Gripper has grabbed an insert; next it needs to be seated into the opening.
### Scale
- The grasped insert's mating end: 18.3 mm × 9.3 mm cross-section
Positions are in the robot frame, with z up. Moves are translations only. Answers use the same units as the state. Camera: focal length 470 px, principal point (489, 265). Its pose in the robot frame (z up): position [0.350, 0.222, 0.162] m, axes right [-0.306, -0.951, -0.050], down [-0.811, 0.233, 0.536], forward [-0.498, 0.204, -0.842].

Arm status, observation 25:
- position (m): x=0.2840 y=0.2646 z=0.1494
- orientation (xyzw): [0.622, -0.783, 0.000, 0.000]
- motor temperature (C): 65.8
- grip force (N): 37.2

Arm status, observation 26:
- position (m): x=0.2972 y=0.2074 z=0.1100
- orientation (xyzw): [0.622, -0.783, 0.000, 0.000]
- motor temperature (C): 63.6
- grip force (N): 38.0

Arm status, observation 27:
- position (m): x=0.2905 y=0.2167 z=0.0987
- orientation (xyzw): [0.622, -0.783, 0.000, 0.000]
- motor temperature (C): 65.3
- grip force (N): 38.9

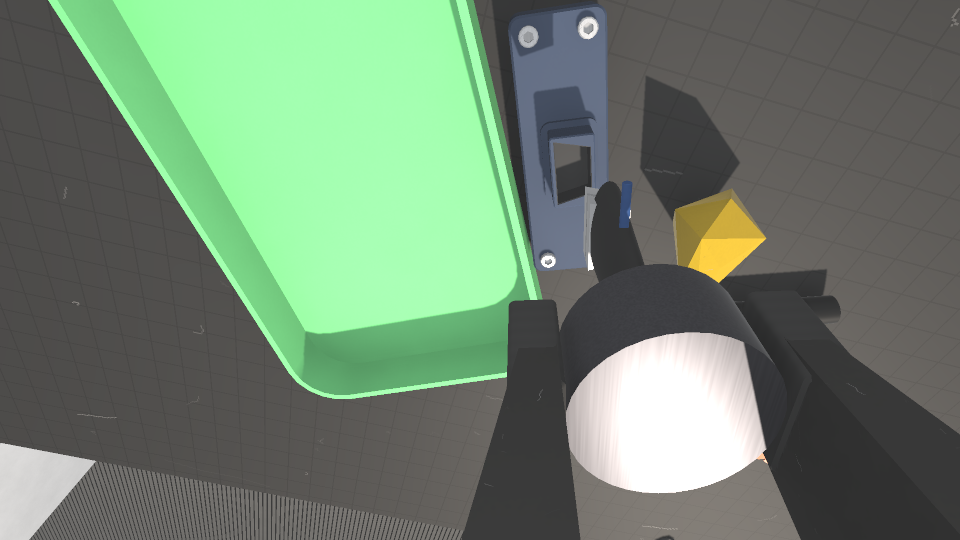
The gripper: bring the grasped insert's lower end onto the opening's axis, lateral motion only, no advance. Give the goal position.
x=0.2933 y=0.2207 z=0.0987

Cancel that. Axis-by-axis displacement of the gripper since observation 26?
x=-0.0067 y=0.0093 z=-0.0113
